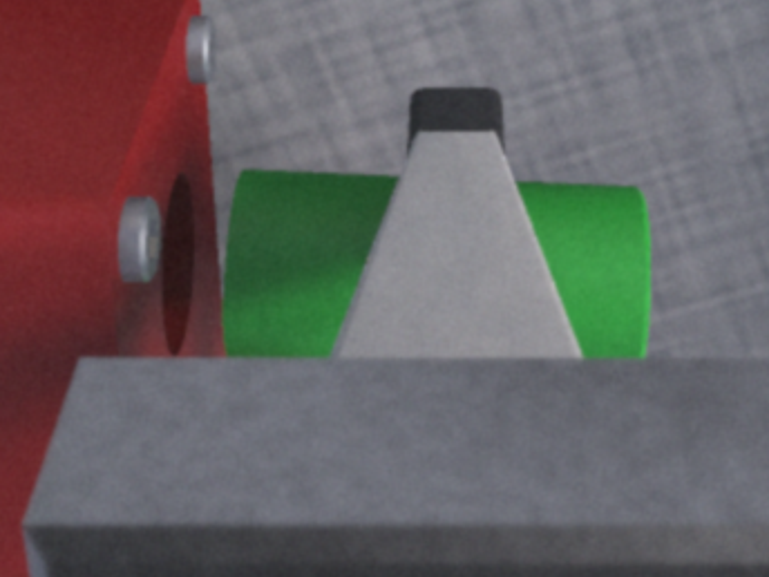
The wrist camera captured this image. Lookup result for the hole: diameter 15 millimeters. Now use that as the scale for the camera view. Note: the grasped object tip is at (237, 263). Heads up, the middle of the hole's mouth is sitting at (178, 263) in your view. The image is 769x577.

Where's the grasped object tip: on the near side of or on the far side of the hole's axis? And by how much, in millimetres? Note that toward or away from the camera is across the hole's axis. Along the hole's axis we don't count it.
7.1 mm to the near side
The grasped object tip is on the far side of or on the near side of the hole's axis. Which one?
Near side
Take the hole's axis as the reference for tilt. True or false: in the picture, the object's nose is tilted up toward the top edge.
True
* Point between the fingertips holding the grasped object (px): (456, 253)
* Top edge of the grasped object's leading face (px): (244, 168)
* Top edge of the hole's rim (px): (182, 172)
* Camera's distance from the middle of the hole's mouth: 13.2 cm
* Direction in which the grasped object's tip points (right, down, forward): [-1.00, -0.04, 0.00]
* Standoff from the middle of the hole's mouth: 5.8 mm
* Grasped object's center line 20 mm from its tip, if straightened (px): (492, 263)
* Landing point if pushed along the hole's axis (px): (163, 263)
